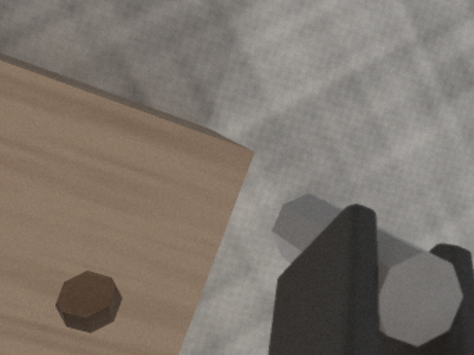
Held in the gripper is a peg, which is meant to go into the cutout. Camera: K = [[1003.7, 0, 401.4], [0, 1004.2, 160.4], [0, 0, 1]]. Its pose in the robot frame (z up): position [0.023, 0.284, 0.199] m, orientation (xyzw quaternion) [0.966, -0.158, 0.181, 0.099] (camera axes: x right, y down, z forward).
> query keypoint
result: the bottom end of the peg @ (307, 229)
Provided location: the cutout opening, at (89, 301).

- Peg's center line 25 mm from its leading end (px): (399, 286)
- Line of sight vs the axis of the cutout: 16°
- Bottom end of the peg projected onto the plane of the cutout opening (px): (222, 173)
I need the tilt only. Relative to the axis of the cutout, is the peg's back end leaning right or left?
Right
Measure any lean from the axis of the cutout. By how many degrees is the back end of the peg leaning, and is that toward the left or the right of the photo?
2°, toward the right.
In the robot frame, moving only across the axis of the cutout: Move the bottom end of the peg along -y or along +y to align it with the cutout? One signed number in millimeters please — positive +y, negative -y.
-11.0
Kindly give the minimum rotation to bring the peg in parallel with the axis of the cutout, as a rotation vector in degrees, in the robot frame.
[-1, -2, 0]
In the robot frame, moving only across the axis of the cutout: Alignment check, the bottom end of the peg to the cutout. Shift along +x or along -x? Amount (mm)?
-x, 24.1 mm
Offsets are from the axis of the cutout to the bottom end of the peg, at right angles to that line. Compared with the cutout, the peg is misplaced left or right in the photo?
Right
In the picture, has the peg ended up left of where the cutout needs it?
No
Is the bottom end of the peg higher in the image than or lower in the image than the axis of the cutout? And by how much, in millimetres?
Higher, 17.5 mm
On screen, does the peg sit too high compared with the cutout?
Yes
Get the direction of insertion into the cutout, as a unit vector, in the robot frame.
[0.00, 0.00, -1.00]
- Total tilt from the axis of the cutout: 2°
